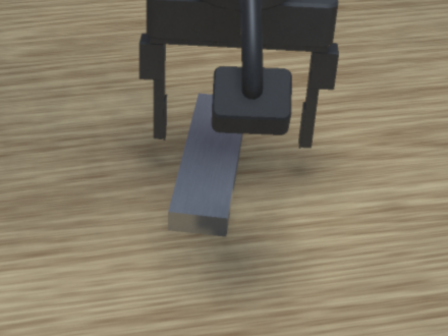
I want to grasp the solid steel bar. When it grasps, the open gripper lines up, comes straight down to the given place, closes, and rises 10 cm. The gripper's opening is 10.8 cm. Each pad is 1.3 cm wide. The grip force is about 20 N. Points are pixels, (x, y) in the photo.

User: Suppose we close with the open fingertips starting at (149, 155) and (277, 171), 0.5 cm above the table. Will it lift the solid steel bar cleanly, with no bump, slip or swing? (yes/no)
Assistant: yes
